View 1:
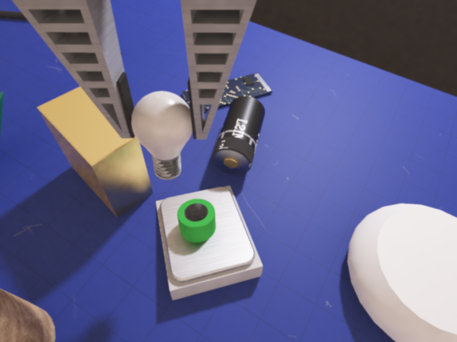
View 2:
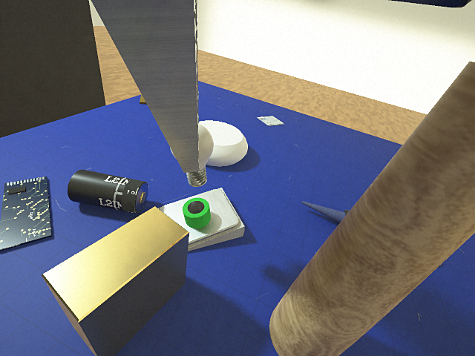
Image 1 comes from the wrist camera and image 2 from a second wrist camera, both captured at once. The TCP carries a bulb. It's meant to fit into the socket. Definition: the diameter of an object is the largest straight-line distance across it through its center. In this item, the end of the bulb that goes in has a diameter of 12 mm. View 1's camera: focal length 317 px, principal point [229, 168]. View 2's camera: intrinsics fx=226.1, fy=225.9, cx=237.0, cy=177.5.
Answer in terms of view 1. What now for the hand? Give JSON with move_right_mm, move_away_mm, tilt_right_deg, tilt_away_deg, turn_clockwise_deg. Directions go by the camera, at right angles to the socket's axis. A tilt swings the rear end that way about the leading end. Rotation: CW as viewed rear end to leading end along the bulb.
{"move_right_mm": 10.4, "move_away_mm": 3.2, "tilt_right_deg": -3, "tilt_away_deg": 1, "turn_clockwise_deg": 0}
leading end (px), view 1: [168, 171]
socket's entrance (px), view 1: [196, 212]
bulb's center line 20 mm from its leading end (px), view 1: [164, 135]
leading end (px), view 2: [197, 181]
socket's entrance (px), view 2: [195, 207]
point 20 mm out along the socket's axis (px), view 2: [192, 188]
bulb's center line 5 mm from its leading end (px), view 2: [196, 174]
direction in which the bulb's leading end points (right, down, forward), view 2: [0.01, 0.78, 0.62]
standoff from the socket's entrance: 34.6 mm
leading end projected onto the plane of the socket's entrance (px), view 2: [203, 216]
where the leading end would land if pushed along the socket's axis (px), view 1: [177, 220]
